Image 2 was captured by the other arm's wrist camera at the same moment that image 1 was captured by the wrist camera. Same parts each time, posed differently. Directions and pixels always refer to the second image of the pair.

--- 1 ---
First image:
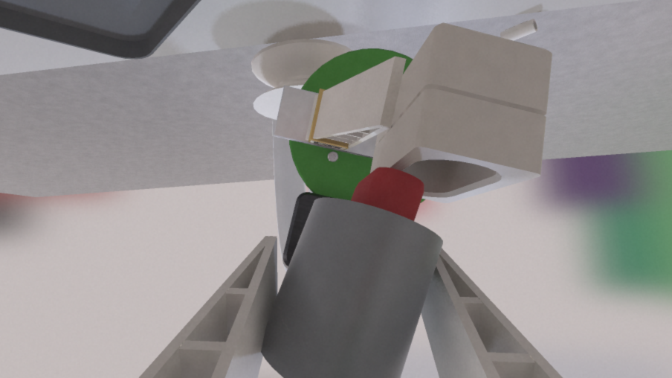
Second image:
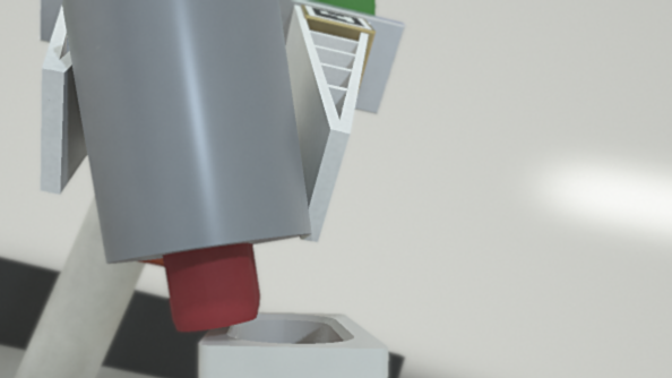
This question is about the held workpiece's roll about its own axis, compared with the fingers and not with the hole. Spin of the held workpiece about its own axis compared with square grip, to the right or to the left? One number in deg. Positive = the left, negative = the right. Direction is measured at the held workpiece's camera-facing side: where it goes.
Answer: +8
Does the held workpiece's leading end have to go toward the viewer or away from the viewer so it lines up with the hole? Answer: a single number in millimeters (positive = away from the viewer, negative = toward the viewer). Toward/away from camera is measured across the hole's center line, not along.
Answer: +4.6
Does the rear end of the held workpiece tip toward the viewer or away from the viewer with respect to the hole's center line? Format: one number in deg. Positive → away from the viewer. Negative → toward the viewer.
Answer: 0
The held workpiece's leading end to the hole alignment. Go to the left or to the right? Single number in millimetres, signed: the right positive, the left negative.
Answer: +9.5
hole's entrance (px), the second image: (287, 325)

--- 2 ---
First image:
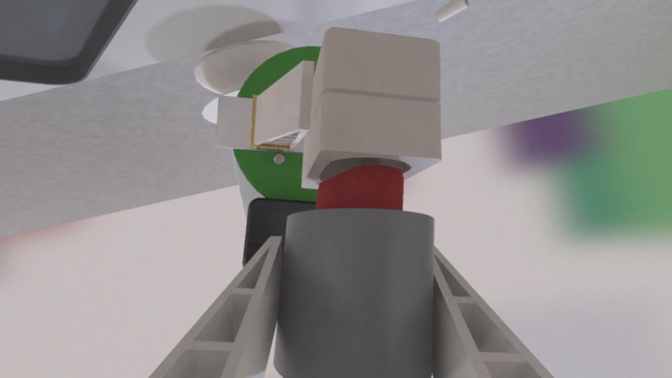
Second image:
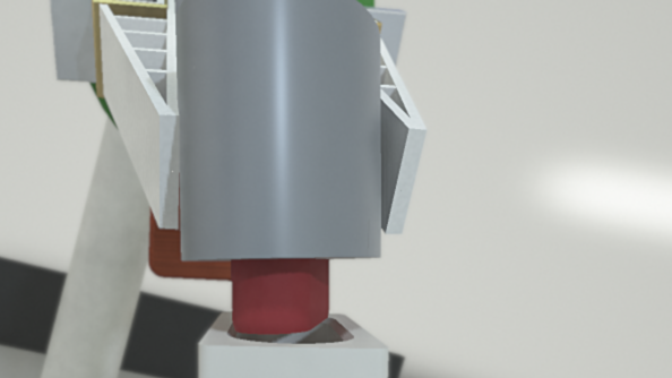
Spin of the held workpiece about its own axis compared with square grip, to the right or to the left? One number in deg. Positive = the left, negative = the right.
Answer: +22
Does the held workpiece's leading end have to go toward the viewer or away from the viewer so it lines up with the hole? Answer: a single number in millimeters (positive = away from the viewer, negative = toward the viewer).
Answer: +0.3
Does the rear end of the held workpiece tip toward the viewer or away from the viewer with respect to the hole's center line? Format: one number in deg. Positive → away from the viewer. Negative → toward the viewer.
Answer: +1
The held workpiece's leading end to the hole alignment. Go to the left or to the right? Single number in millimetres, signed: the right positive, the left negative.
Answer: +0.2
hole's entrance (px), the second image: (287, 325)

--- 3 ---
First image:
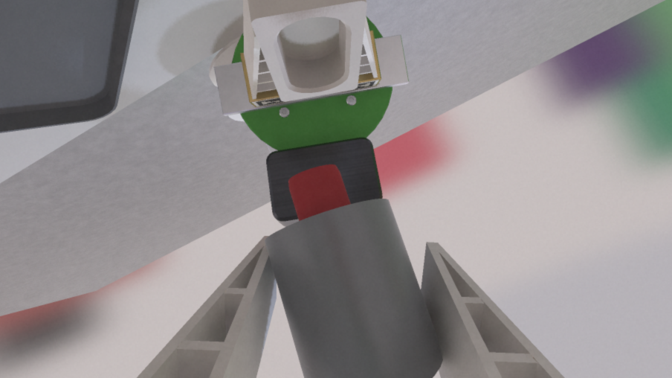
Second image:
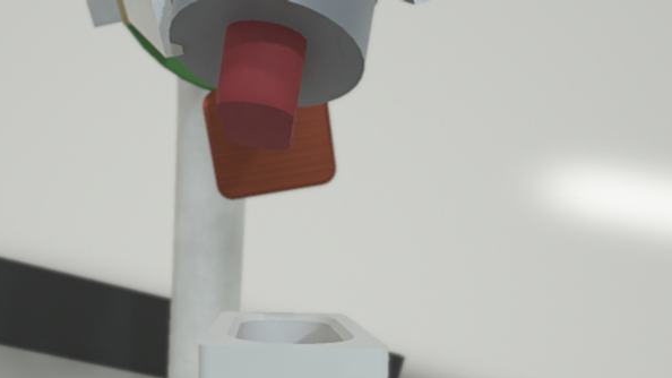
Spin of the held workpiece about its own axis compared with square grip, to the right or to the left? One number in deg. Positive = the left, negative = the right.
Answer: 0
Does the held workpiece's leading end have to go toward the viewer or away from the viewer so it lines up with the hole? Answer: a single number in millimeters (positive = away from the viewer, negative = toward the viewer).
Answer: -0.3
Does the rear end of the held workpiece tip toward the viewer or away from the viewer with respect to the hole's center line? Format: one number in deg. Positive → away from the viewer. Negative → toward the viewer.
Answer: +1
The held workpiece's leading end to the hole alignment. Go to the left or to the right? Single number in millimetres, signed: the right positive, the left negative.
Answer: +5.2
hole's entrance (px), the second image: (287, 325)

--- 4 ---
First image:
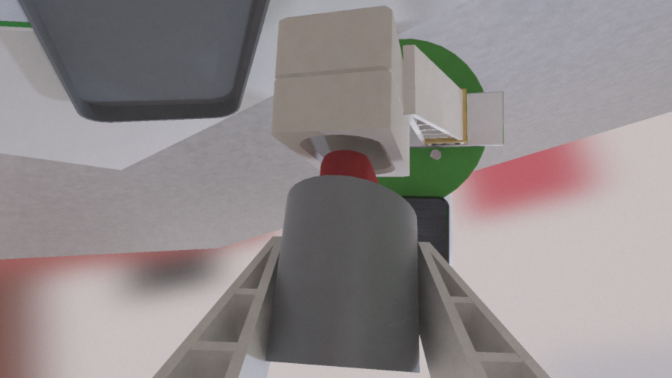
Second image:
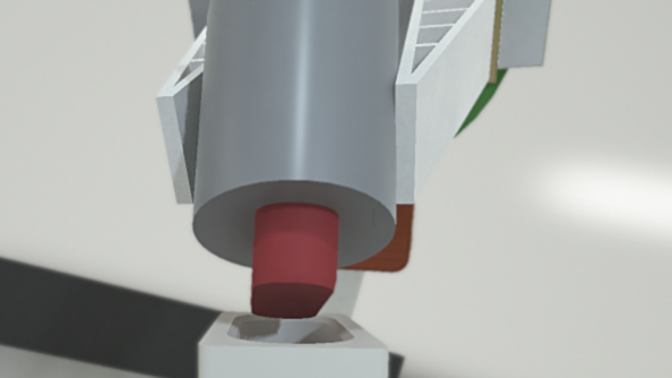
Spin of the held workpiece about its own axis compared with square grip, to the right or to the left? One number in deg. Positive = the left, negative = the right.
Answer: -16
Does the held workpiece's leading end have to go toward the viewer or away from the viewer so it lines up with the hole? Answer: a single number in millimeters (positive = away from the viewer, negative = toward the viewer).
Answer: +5.9
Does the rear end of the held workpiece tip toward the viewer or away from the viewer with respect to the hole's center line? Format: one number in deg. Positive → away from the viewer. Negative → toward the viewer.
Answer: +14
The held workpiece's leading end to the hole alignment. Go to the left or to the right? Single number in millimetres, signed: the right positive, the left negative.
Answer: 0.0
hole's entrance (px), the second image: (287, 325)
